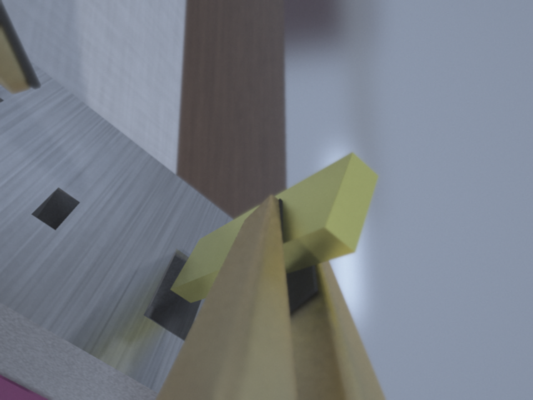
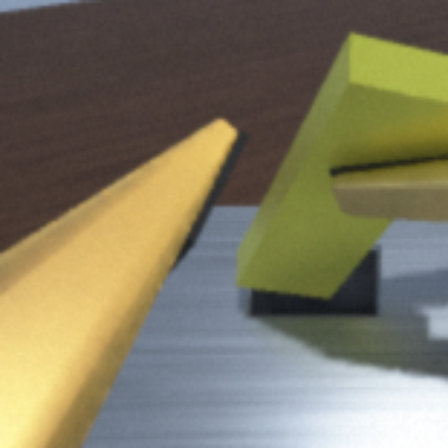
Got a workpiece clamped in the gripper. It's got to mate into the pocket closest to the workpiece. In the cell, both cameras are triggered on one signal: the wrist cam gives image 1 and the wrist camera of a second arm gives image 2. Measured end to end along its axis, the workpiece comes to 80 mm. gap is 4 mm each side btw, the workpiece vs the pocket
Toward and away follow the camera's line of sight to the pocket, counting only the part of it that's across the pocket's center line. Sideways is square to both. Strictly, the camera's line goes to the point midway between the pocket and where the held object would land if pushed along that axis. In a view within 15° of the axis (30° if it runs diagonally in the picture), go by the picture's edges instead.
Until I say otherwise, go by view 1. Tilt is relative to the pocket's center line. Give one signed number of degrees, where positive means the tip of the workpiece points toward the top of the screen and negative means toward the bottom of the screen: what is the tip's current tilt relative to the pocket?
7
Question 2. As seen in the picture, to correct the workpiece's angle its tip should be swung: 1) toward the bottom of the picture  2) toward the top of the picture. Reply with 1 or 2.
1
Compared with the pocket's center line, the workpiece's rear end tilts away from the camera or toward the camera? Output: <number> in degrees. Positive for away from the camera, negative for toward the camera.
-19
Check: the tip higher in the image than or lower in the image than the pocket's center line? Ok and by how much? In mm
higher, 3.8 mm
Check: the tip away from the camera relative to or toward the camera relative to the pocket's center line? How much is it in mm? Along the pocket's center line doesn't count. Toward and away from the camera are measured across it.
away, 5.4 mm
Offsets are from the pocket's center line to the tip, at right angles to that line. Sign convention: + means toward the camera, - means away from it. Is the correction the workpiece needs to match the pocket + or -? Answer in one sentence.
The correction is +.
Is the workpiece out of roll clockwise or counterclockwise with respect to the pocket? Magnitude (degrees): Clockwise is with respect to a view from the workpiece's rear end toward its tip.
0°
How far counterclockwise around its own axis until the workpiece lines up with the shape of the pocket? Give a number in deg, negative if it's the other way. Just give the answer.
0
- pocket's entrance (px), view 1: (182, 293)
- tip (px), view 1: (195, 270)
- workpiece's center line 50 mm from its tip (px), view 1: (273, 235)
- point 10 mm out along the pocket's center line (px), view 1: (198, 280)
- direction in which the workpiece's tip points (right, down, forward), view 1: [-0.55, 0.32, 0.77]
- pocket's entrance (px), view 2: (314, 280)
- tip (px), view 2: (284, 274)
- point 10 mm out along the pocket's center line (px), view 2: (311, 262)
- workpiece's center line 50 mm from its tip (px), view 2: (354, 169)
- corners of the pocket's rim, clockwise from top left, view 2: (252, 249), (377, 248), (377, 313), (249, 314)
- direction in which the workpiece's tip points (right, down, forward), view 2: [-0.35, 0.38, 0.86]
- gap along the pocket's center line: 6.5 mm
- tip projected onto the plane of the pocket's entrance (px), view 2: (286, 286)
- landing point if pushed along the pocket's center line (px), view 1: (185, 278)
